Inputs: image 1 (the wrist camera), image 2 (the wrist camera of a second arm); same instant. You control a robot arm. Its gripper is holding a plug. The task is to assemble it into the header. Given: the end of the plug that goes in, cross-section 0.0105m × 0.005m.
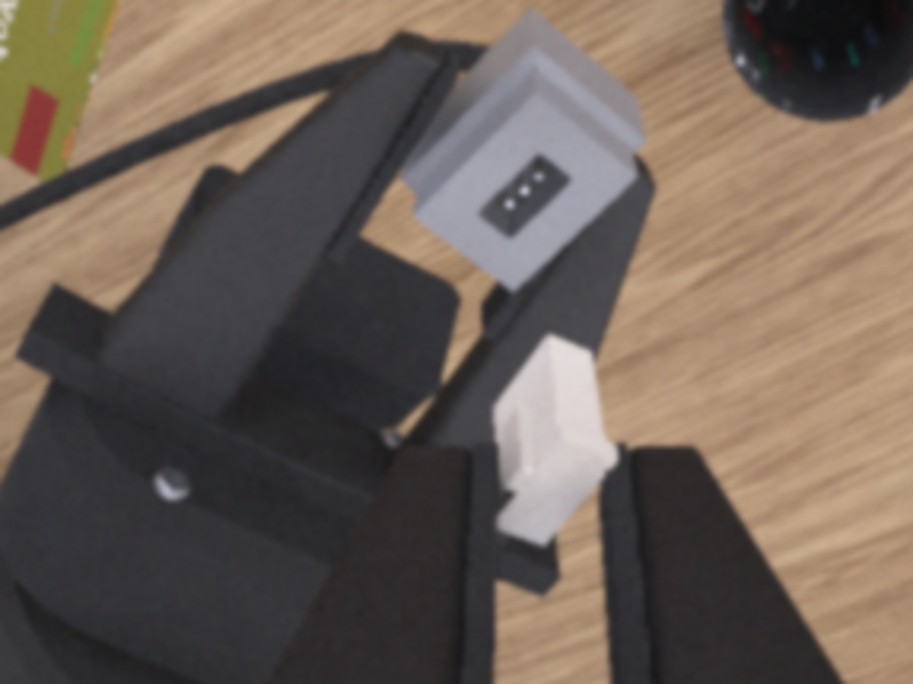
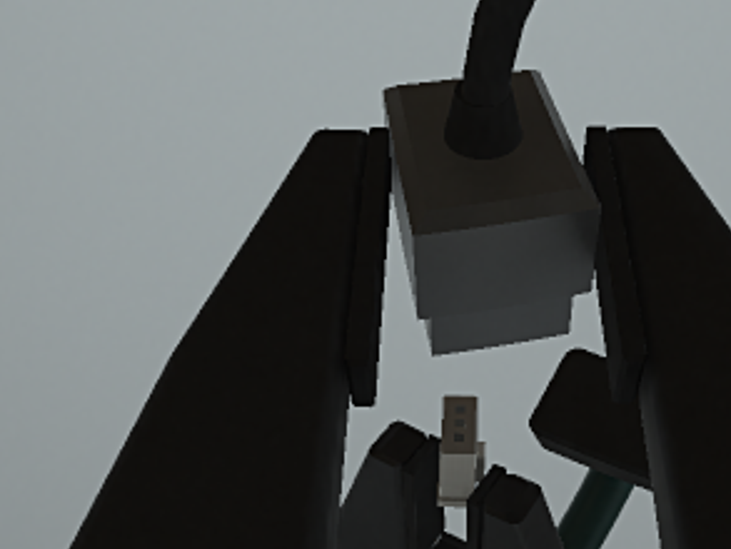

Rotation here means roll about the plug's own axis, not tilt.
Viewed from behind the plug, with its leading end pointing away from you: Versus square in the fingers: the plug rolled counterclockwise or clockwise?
clockwise

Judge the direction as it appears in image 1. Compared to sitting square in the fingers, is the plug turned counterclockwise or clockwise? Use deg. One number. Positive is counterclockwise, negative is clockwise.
-30

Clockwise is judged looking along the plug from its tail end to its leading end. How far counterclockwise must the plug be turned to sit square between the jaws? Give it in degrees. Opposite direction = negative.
30
